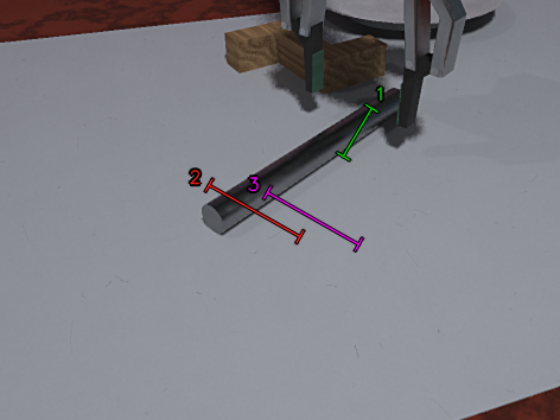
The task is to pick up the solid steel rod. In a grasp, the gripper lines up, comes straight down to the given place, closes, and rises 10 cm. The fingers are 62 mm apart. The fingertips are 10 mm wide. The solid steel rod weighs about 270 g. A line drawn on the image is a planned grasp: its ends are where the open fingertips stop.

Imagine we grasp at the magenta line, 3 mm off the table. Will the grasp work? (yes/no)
no
